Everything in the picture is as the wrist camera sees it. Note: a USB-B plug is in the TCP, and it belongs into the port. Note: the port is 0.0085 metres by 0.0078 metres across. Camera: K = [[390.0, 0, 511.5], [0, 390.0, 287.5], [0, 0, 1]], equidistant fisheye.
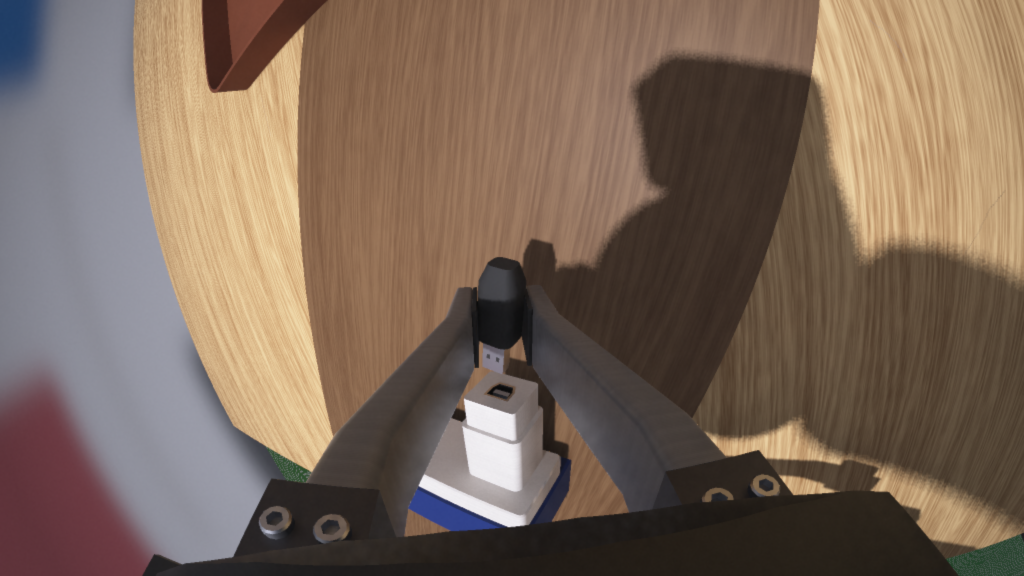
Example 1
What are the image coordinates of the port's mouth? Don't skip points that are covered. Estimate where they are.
(501, 391)
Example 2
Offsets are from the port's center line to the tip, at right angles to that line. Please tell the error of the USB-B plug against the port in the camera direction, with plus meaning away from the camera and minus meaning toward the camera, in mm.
-4.6 mm
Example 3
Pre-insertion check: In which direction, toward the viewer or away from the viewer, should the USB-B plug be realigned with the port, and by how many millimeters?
Away from the viewer, 4.6 mm
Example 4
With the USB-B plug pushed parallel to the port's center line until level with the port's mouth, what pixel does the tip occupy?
(499, 398)
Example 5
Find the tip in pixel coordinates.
(497, 365)
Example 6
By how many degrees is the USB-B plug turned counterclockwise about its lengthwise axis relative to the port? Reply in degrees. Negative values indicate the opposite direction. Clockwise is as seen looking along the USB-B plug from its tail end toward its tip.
1
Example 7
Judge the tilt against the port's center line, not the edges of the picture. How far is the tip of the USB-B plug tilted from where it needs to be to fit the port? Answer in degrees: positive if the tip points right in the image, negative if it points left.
-6°
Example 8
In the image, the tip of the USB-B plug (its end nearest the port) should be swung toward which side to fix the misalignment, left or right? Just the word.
right
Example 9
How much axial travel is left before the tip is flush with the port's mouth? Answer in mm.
14.9 mm
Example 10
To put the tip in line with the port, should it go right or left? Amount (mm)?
Right, 0.9 mm
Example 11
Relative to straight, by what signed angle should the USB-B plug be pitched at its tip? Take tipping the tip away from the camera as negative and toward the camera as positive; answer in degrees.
+6°
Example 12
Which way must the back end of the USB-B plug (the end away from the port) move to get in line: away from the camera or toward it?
Away from the camera
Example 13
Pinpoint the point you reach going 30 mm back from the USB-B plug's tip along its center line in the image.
(502, 289)
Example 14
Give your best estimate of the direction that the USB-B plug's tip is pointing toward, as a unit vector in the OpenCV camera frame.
[-0.07, 0.89, 0.46]
